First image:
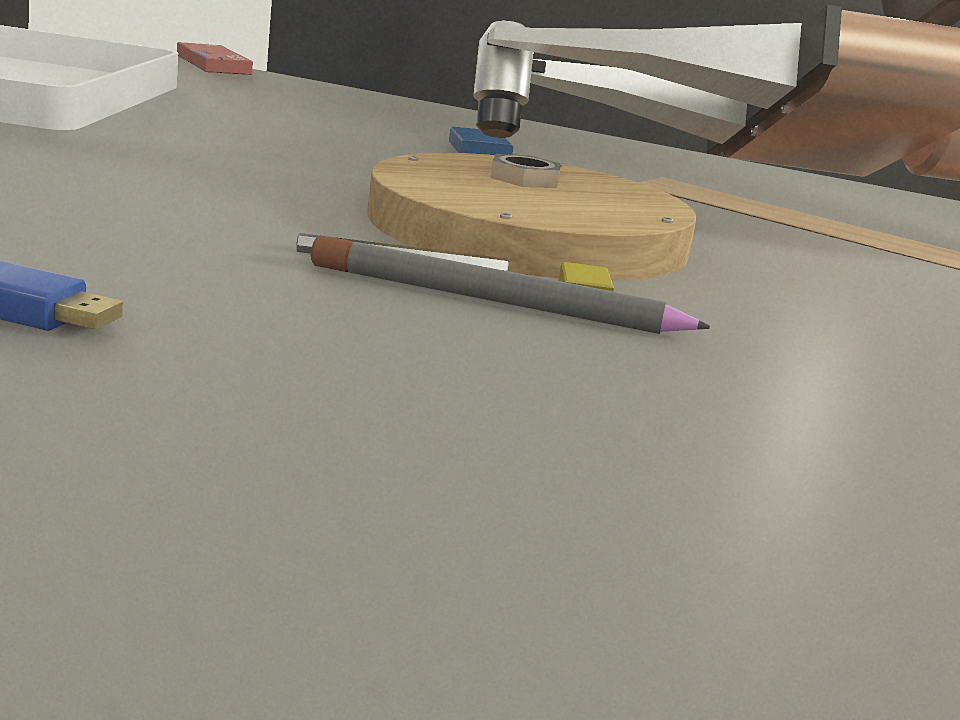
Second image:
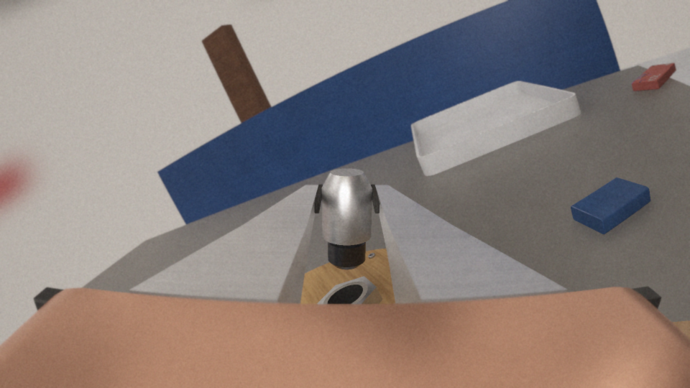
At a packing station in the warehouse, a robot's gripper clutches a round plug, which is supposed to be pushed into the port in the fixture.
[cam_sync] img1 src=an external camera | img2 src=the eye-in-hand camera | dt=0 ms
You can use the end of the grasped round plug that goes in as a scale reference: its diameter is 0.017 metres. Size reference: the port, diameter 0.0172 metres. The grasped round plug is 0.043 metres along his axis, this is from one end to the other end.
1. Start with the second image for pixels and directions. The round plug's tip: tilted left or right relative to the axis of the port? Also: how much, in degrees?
24 deg left
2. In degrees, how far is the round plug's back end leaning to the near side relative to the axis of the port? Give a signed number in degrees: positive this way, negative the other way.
7
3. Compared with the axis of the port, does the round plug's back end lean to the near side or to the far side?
Near side
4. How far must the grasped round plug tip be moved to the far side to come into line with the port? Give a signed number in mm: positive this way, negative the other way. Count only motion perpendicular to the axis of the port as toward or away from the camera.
-11.2
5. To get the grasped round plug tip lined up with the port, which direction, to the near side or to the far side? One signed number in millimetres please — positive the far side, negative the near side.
-11.2
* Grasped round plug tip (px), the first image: (497, 133)
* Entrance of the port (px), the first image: (527, 161)
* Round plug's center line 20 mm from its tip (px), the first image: (502, 83)
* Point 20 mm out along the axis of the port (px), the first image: (534, 110)
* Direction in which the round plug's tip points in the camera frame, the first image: [-0.10, 0.99, -0.09]
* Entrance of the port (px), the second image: (345, 296)
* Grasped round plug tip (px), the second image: (346, 263)
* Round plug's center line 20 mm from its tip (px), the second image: (346, 222)
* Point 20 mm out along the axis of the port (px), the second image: (324, 259)
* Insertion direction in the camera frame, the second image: [0.42, 0.87, 0.25]
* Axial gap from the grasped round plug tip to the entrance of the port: 8.7 mm
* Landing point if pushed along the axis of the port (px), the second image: (354, 278)
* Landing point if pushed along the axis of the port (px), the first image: (494, 155)
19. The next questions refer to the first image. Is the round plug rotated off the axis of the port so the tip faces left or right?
Right
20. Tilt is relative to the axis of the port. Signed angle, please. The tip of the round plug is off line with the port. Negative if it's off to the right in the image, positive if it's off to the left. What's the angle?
-2°
